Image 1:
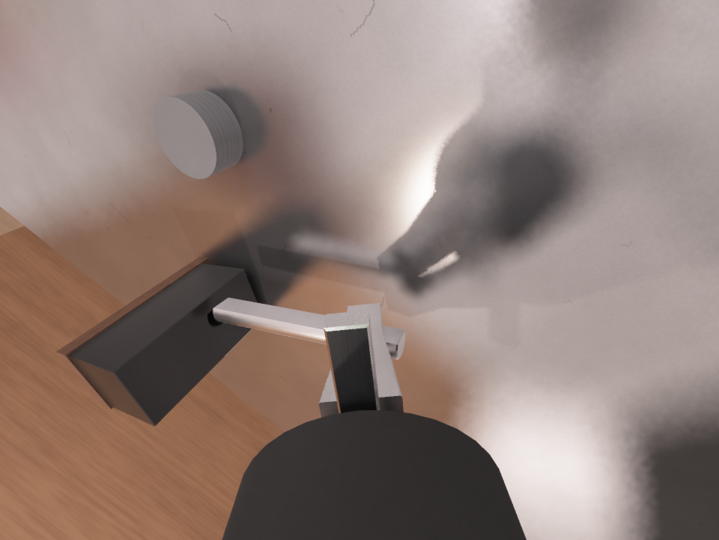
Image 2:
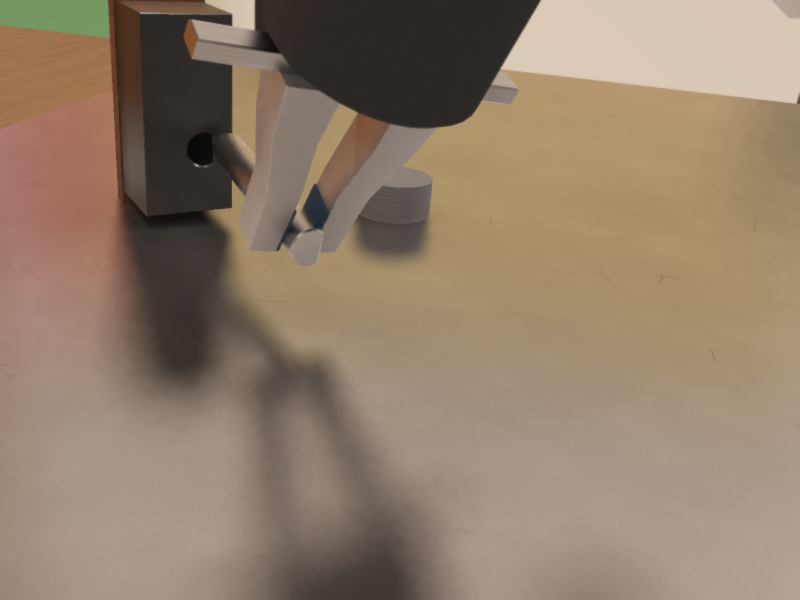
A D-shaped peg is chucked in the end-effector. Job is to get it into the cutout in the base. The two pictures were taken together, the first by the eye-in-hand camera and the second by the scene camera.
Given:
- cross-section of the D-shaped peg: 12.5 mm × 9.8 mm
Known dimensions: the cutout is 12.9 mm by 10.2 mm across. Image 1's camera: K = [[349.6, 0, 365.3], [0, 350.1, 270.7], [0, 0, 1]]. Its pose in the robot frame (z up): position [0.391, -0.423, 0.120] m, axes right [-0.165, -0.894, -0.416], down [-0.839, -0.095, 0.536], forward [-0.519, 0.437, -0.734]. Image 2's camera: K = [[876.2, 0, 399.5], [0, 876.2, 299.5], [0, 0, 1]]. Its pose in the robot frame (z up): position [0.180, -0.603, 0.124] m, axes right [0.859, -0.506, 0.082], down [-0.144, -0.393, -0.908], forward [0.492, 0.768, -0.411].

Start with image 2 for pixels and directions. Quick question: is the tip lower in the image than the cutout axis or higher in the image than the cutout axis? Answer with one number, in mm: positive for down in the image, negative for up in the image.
-2
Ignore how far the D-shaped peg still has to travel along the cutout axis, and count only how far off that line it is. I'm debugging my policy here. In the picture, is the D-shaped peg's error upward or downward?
Upward
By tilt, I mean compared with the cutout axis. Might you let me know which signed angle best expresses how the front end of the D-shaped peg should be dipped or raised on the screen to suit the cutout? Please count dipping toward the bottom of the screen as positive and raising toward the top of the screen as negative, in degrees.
+3.8°
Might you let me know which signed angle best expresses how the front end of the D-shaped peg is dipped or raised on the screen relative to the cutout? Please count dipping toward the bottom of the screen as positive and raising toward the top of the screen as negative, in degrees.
-3.8°
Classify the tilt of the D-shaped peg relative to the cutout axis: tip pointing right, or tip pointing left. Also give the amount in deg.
right, 4.8 degrees
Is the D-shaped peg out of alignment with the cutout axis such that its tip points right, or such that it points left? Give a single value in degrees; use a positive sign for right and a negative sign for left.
4.8
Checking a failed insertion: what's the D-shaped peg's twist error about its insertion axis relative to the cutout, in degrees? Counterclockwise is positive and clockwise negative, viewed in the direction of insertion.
-8.3°
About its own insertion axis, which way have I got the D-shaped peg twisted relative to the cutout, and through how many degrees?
Clockwise, through 8.3 degrees.
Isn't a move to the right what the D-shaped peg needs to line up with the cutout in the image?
No
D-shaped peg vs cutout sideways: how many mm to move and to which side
7 mm, left
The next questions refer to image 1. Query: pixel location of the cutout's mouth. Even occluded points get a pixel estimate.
(219, 313)
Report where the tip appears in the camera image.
(221, 308)
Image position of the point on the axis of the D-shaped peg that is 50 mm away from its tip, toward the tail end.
(311, 326)
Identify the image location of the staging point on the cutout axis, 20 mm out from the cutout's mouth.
(248, 319)
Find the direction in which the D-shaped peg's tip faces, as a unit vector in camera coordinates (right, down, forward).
[-0.93, -0.12, 0.34]
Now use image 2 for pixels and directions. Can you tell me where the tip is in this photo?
(227, 148)
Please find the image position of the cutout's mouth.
(204, 150)
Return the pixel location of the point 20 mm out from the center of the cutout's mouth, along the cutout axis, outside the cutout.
(222, 164)
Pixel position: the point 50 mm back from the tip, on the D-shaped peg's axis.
(268, 197)
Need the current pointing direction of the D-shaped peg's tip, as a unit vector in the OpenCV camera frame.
[-0.43, -0.47, 0.77]
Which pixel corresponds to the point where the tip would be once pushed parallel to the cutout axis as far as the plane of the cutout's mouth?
(220, 143)
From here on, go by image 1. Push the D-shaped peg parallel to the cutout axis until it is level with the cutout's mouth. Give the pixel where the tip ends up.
(210, 306)
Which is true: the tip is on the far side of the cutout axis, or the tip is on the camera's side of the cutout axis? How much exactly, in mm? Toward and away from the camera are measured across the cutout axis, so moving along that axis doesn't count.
camera's side, 7 mm
